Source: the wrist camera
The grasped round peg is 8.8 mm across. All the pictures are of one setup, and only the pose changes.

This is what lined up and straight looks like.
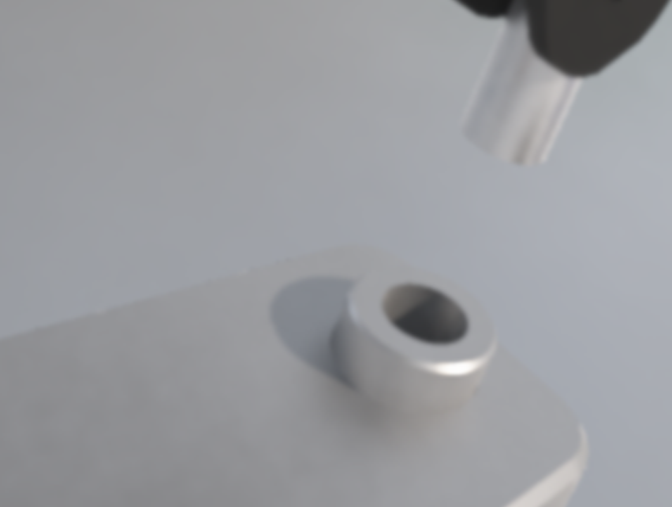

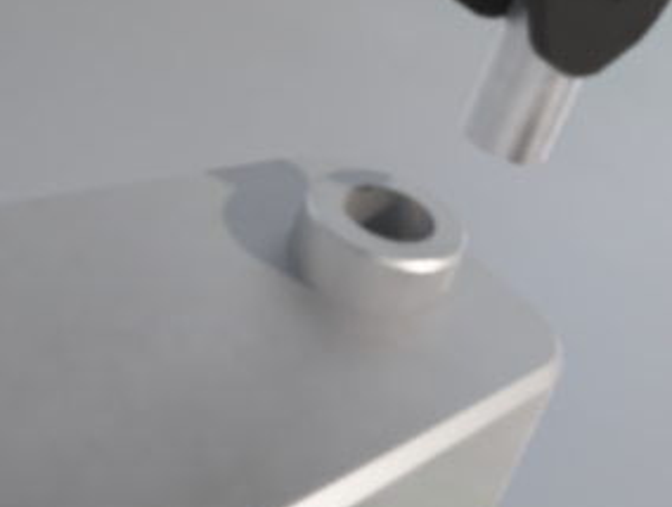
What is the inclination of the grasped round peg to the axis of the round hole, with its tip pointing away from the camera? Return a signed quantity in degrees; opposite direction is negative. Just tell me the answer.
0.0
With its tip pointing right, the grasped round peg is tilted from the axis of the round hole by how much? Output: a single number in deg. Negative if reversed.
0.0
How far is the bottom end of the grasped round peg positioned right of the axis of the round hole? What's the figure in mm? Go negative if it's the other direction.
+7.0
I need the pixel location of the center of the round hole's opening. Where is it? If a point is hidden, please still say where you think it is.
(389, 213)

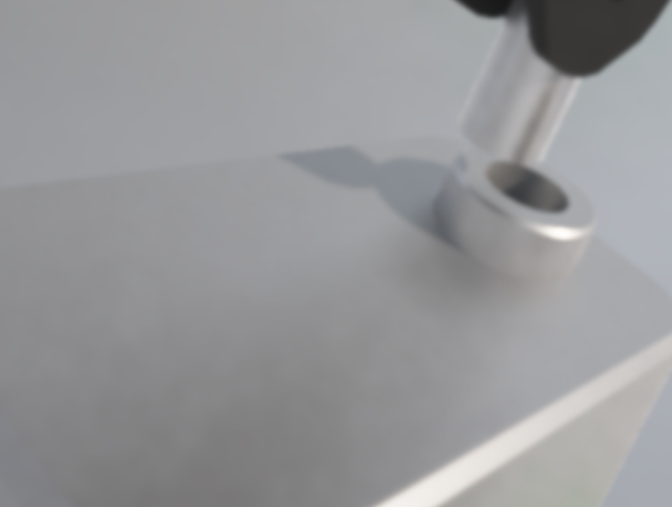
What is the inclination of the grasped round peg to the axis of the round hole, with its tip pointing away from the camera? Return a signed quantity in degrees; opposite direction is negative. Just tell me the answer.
+0.1
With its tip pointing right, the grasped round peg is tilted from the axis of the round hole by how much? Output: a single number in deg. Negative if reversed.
0.0
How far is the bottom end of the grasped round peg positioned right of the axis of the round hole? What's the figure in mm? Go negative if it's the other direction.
-4.3
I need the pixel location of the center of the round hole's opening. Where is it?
(527, 186)

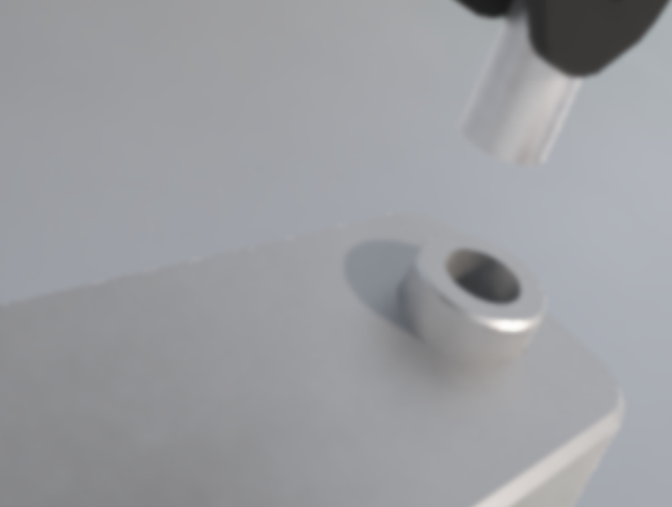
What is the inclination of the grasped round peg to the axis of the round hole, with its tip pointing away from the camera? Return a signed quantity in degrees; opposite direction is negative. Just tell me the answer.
-0.1
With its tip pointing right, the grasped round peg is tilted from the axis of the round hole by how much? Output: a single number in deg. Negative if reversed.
+2.7
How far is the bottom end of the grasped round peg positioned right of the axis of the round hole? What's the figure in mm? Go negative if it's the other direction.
-4.6
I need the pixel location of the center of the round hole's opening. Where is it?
(483, 275)

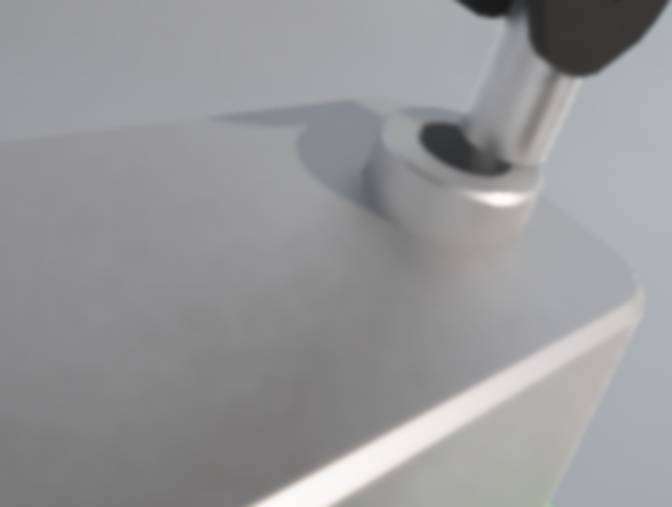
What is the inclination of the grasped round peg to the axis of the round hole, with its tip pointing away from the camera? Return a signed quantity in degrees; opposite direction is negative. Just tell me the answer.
-1.0
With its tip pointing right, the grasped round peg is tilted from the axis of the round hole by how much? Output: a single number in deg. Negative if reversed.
-0.6
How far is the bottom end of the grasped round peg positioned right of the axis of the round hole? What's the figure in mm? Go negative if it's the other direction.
+2.9
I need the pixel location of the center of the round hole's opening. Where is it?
(465, 148)

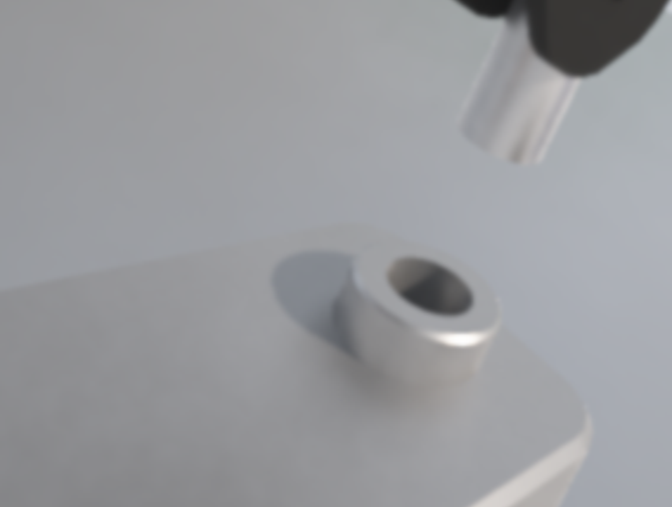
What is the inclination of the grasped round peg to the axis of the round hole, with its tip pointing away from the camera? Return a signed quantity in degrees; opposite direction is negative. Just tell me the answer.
+0.1
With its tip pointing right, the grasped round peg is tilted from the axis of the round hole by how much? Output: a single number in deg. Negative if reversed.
-0.1
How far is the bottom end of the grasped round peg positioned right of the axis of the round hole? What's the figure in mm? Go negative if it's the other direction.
-0.1
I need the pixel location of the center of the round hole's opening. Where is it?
(430, 285)
